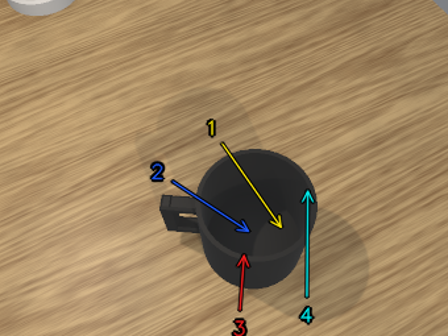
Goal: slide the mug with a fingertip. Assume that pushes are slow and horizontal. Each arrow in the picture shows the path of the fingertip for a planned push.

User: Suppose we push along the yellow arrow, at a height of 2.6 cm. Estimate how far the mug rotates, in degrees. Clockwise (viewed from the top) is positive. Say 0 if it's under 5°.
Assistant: 46
